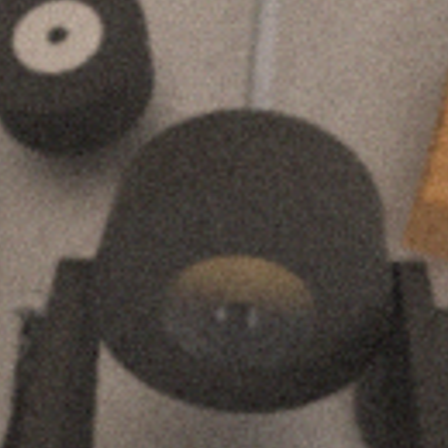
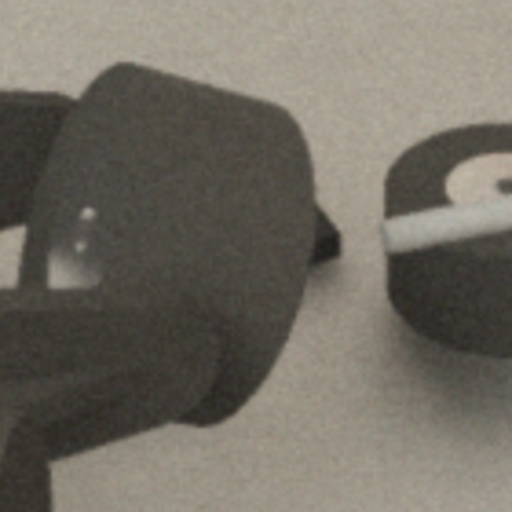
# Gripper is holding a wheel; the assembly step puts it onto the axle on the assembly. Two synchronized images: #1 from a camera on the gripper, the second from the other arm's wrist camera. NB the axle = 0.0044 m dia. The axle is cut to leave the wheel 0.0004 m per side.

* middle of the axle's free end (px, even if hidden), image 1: [256, 117]
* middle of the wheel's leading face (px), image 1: [248, 224]
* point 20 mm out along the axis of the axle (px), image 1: [244, 228]
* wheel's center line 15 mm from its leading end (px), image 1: [241, 290]
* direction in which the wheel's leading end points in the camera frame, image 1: [0.07, -0.52, 0.85]
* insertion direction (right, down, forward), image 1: [0.10, -0.86, 0.50]
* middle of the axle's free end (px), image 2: [384, 237]
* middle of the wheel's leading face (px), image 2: [234, 263]
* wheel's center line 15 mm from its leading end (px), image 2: [124, 238]
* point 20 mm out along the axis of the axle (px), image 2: [231, 268]
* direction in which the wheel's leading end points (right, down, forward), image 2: [0.82, 0.24, 0.51]
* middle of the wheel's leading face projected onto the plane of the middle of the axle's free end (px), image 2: [385, 232]
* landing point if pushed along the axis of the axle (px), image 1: [259, 114]

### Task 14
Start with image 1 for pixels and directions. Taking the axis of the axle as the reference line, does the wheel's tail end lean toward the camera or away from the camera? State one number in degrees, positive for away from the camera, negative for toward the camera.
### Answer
-28

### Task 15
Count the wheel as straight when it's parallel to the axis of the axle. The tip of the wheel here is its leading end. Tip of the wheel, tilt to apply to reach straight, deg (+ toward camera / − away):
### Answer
28°

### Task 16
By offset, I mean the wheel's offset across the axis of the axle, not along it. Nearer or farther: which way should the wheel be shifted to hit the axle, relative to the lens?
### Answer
Farther

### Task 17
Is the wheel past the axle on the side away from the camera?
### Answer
No

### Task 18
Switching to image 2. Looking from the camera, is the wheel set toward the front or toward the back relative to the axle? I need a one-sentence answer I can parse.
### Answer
It is set toward the front.
